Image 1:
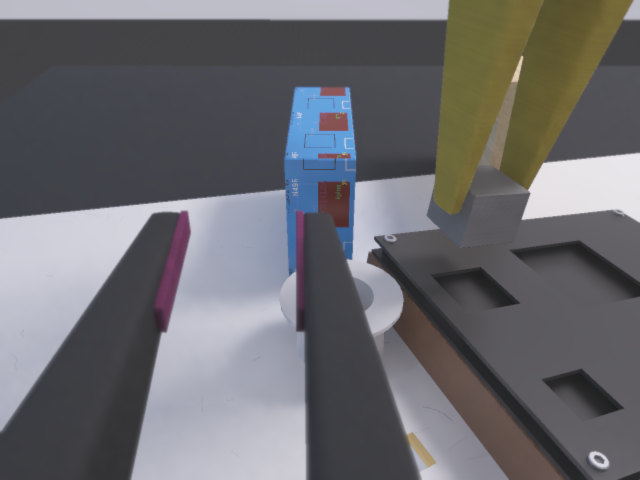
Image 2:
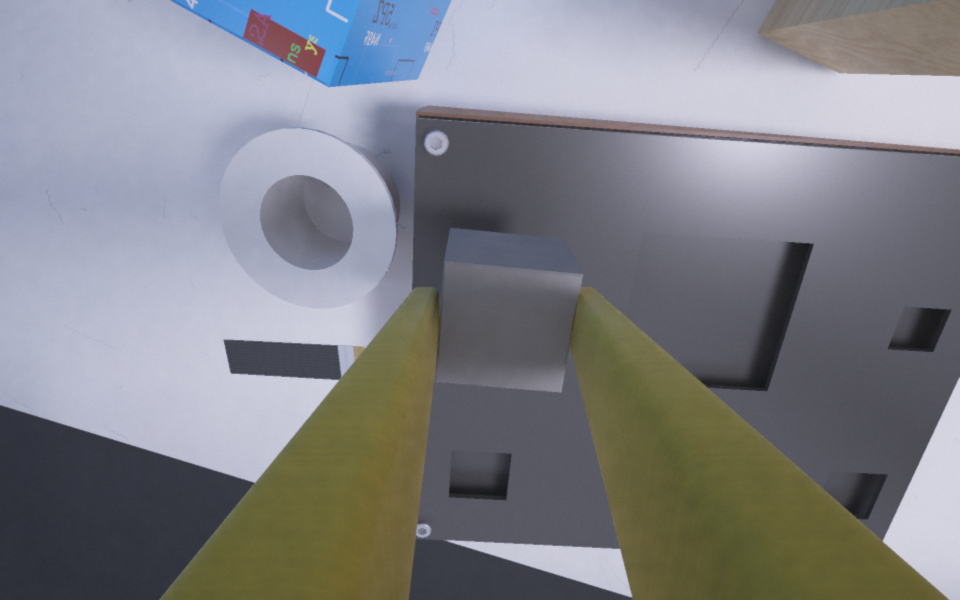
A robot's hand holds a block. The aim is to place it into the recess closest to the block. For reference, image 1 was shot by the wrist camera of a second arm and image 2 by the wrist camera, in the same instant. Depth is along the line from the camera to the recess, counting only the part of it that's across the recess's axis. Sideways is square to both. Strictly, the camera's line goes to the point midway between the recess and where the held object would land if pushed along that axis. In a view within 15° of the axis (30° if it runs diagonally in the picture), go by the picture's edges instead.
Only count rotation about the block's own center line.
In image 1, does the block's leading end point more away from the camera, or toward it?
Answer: Away
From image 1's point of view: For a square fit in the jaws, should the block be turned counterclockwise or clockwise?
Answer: Counterclockwise
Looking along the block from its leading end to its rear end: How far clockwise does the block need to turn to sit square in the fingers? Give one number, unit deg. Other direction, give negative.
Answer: 5.8
